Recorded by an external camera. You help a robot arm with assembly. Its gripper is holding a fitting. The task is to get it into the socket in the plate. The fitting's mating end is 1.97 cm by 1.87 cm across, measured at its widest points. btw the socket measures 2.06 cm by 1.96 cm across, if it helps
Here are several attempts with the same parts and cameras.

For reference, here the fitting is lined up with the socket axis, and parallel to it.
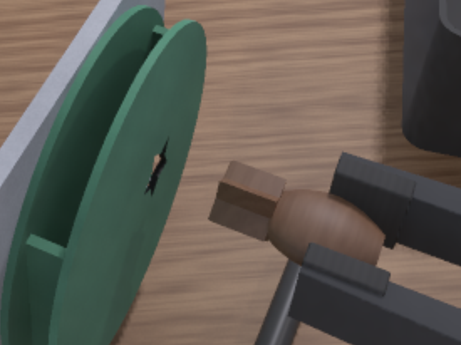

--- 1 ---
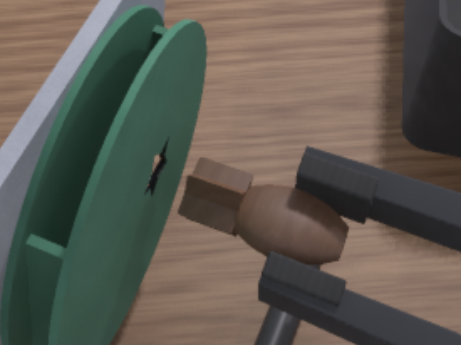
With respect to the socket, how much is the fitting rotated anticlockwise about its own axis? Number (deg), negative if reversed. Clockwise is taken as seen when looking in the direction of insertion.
-3.5

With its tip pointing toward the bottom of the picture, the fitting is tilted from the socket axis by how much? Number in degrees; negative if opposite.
1.2

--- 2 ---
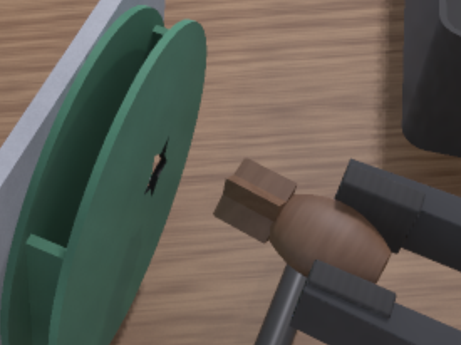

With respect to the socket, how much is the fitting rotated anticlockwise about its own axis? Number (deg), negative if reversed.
4.6

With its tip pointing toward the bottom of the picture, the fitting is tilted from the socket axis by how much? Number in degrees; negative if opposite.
-7.4

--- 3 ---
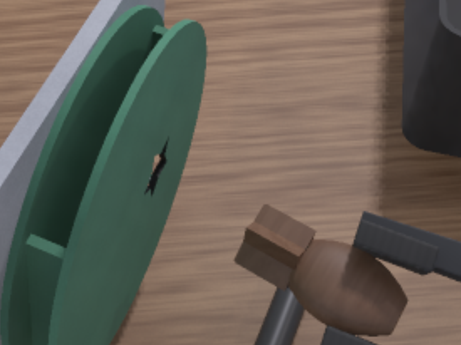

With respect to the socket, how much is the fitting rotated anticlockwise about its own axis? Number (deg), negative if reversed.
8.9

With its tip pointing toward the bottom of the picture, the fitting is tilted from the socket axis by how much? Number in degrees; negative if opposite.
-7.9

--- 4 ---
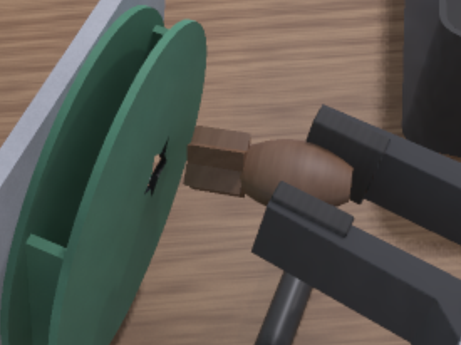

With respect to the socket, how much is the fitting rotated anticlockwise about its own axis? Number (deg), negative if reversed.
-2.1

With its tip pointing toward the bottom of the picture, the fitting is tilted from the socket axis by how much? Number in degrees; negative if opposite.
10.9

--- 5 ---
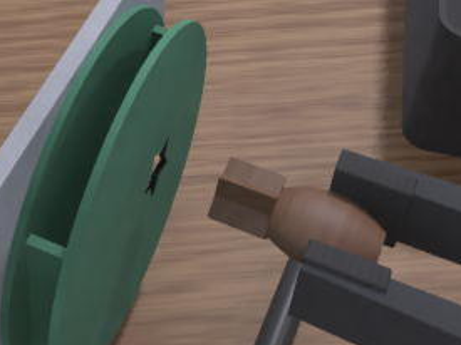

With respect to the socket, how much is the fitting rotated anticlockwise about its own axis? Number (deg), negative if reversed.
-0.9

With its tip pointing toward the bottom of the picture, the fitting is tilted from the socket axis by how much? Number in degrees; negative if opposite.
0.0

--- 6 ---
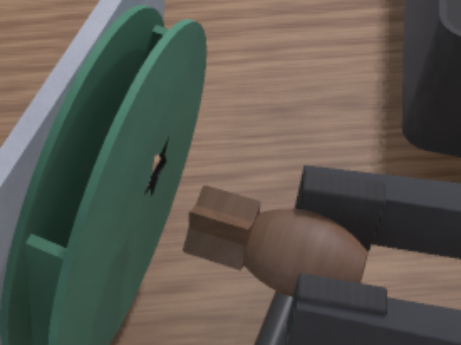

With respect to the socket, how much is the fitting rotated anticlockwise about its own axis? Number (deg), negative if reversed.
6.3

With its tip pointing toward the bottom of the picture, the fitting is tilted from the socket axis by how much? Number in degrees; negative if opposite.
4.2

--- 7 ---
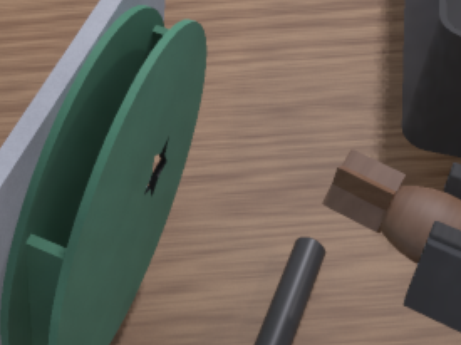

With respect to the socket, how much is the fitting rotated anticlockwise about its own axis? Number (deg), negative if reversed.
0.6

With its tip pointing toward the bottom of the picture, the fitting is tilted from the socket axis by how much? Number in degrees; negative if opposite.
-7.3
